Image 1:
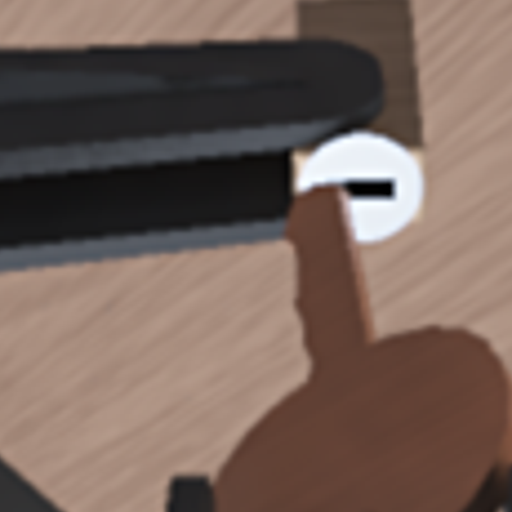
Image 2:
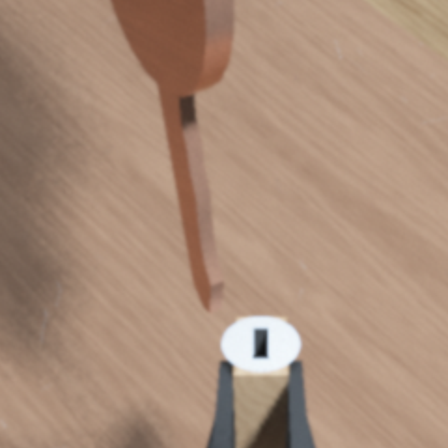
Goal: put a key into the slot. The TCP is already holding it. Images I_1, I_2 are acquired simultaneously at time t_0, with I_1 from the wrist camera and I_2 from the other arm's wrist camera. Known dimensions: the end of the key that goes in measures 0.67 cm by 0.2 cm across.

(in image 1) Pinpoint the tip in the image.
(312, 194)
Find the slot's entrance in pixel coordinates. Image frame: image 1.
(360, 189)
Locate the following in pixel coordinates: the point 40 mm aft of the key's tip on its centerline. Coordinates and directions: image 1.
(350, 433)
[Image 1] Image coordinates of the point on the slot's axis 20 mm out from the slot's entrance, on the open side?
(364, 303)
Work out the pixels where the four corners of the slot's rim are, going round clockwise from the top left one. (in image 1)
(324, 179), (395, 176), (395, 199), (325, 202)
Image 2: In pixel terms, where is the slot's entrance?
(260, 343)
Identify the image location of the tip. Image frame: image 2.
(212, 308)
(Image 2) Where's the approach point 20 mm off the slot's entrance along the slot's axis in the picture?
(260, 242)
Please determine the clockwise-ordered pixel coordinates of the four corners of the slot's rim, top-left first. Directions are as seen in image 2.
(252, 328), (268, 328), (269, 359), (252, 359)
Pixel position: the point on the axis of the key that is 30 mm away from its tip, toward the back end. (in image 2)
(178, 102)
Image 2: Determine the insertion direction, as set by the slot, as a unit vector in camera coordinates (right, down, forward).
[0.01, 0.65, 0.76]
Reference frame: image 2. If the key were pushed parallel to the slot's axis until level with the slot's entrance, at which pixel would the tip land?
(216, 364)
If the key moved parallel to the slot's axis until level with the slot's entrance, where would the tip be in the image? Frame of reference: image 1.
(312, 130)
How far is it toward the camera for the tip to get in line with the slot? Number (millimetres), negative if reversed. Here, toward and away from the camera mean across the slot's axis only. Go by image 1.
-7.1
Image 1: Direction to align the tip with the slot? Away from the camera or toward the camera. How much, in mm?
away, 7.1 mm
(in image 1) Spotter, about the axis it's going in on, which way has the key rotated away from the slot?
Counterclockwise
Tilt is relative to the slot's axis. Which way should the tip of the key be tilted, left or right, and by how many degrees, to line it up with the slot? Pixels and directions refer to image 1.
Right, 4.5 degrees
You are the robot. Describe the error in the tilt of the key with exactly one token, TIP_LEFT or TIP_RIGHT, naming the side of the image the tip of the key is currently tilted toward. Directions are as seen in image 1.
TIP_LEFT
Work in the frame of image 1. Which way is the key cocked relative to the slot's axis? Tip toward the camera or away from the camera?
away
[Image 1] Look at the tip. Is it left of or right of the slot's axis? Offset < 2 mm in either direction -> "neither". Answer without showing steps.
left
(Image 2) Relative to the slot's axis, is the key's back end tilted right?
no
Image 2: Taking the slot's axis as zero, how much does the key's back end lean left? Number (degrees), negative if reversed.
+4.6
